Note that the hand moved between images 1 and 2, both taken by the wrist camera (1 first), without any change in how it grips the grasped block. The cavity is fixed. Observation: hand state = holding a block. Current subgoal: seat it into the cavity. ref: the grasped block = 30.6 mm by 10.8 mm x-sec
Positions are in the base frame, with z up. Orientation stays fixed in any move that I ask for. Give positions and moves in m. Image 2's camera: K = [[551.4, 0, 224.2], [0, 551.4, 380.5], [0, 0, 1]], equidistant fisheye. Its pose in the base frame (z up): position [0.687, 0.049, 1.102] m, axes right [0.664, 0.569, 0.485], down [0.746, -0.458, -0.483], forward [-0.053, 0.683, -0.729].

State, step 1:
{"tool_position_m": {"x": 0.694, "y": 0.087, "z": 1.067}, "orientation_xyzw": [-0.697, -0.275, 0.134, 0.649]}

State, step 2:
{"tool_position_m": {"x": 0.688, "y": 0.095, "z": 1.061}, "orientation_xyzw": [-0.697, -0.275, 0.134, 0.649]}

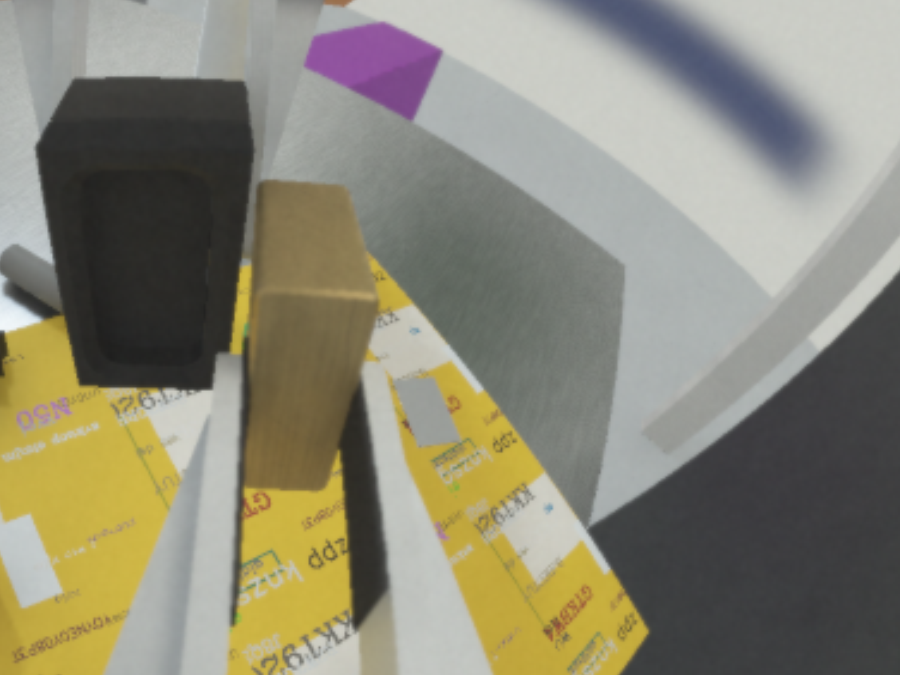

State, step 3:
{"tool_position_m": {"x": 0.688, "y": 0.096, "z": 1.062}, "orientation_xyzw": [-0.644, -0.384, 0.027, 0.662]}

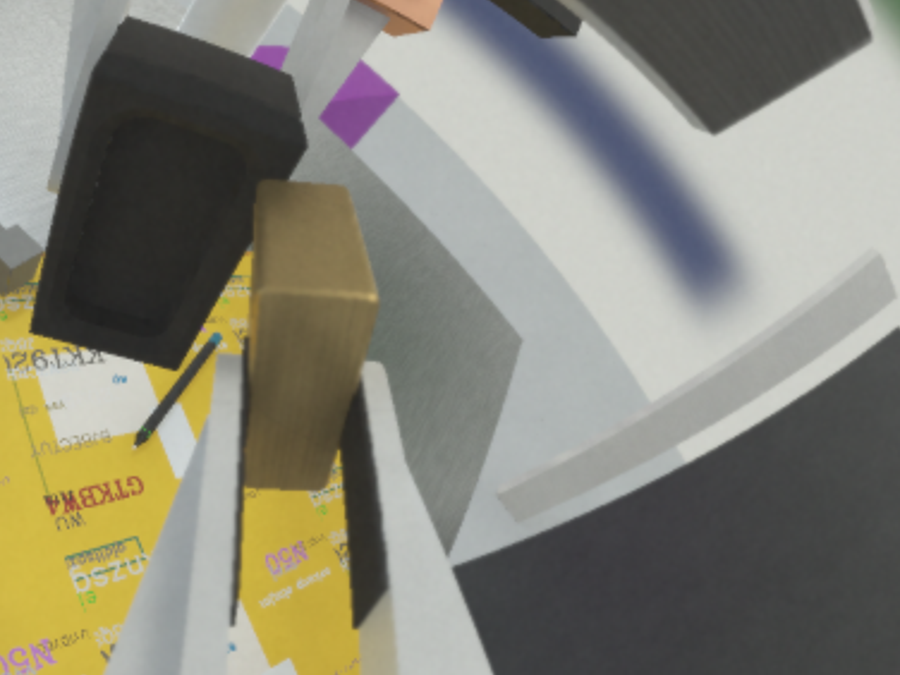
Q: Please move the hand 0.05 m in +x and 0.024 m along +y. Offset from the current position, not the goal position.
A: {"x": 0.050, "y": 0.024, "z": 0.000}
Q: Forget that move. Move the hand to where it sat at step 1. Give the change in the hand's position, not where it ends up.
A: {"x": 0.006, "y": -0.009, "z": 0.005}
